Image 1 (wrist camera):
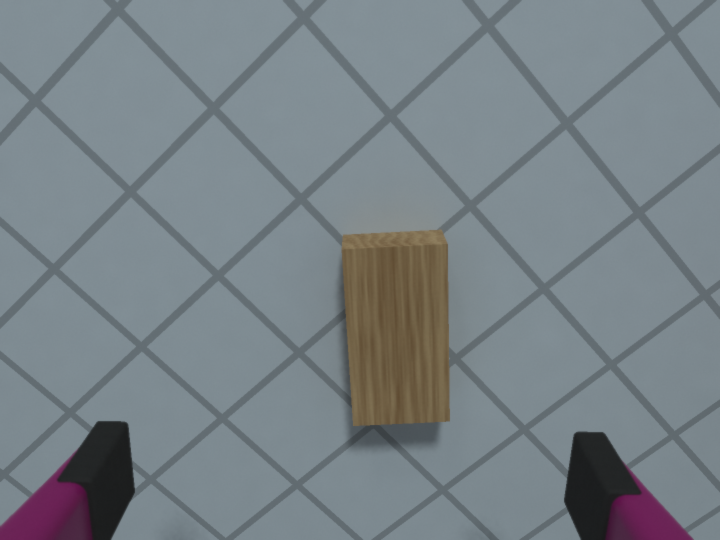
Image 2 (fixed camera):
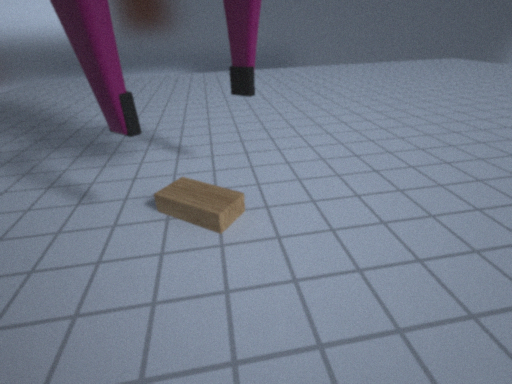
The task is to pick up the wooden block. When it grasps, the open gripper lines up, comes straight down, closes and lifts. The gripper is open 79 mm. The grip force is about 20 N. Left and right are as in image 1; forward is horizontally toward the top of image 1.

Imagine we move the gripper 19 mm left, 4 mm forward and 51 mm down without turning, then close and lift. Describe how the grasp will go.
A finger hits the wooden block on the way in.

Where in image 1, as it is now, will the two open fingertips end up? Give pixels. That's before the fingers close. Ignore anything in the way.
[121, 323] and [435, 330]

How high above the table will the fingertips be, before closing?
6 mm

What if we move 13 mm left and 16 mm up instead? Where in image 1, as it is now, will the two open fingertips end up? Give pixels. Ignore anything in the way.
[16, 517] and [514, 527]

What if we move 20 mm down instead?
[163, 401] and [540, 410]

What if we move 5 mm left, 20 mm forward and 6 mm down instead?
[100, 344] and [540, 354]
